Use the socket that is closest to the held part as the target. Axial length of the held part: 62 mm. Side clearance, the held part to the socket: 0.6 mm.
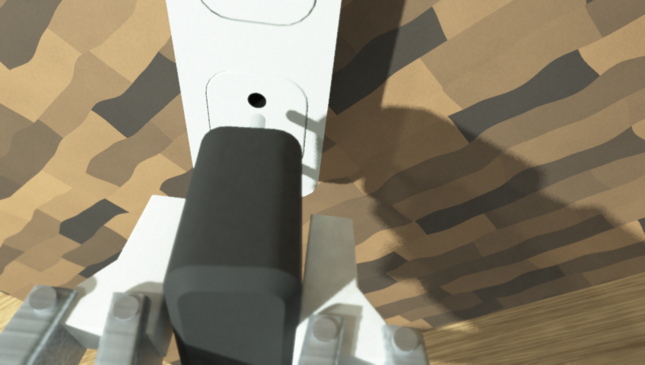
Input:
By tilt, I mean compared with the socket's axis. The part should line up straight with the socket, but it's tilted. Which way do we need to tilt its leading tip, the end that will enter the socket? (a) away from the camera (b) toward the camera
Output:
b
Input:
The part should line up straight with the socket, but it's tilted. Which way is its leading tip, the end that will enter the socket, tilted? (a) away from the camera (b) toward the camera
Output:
a
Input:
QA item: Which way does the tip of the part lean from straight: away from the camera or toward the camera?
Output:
The tip leans 6° away from the camera.
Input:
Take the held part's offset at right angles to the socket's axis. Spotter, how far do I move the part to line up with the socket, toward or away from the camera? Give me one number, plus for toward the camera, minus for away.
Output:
-1.6 mm
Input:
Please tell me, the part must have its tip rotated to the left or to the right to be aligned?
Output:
To the right.
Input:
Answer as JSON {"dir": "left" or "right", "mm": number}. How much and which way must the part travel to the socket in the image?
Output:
{"dir": "left", "mm": 1.7}
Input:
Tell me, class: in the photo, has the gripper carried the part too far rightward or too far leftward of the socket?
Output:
It has carried it too far rightward.
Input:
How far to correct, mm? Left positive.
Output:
1.7 mm
